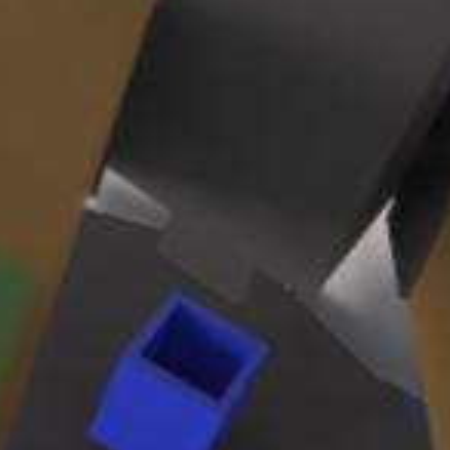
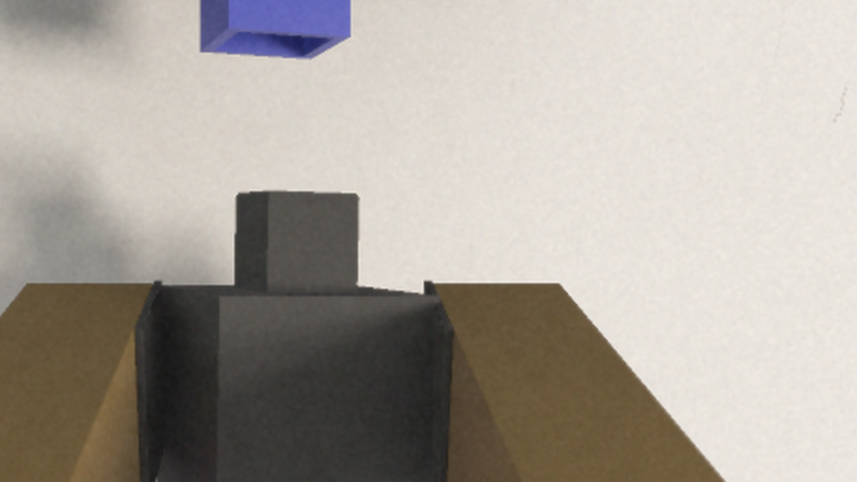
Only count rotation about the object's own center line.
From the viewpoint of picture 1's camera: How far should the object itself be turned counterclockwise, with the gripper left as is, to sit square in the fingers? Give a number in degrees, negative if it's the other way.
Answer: +22
